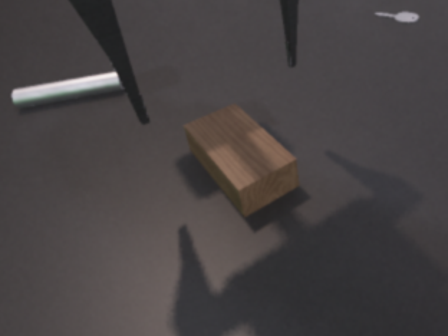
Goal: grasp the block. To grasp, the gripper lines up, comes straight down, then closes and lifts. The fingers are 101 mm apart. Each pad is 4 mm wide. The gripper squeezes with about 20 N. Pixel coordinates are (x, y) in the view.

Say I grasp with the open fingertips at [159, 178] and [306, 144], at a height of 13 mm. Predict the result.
It's held firmly, and lifts cleanly.
